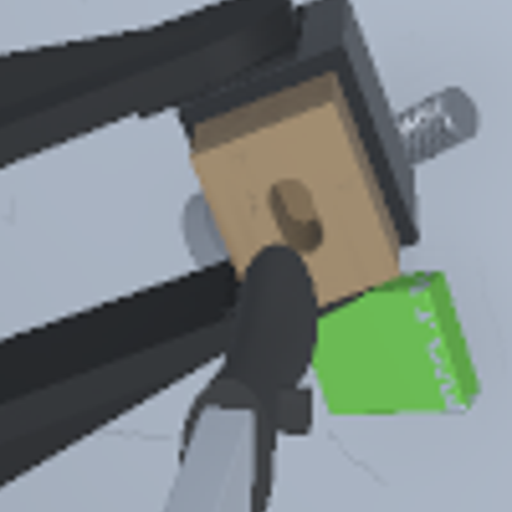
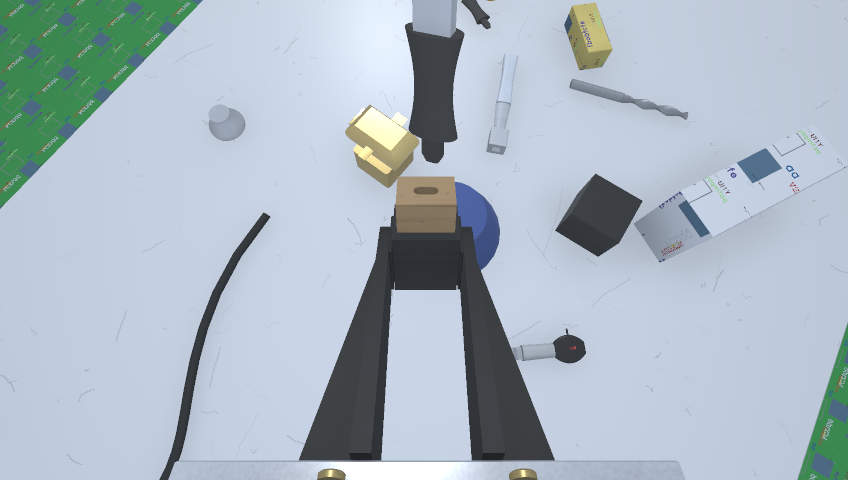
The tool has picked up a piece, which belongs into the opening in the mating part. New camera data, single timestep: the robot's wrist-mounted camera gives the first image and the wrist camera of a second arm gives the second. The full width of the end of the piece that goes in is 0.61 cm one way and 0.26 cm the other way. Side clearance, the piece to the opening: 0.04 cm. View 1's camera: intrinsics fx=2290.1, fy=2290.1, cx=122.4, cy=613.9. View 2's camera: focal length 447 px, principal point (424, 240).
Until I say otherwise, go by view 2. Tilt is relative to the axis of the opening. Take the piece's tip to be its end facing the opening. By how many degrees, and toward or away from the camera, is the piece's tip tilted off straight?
7 degrees, away from the camera.
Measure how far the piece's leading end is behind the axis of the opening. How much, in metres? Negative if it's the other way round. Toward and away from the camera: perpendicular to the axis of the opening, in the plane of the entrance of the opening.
-0.001
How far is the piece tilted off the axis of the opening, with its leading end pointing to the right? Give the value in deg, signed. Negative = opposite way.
0
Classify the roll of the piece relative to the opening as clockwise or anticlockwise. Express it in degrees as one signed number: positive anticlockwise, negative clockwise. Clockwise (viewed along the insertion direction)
-23
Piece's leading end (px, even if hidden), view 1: (291, 278)
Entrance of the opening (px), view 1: (295, 217)
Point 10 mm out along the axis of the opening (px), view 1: (293, 255)
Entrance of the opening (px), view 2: (426, 190)
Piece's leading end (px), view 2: (432, 160)
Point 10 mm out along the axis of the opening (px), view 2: (426, 160)
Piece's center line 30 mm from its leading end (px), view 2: (433, 51)
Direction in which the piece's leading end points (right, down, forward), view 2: [0.00, 0.64, 0.77]
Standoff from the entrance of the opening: 0.010 m
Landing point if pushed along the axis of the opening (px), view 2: (431, 191)
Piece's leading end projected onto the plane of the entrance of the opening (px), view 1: (294, 237)
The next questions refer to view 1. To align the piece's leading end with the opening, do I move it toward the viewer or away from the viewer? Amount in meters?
Toward, 0.002 m
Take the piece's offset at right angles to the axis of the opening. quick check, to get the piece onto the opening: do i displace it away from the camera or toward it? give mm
toward the camera, 2 mm
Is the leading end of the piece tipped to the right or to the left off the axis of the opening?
Right
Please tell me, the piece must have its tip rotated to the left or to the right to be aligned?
To the left.
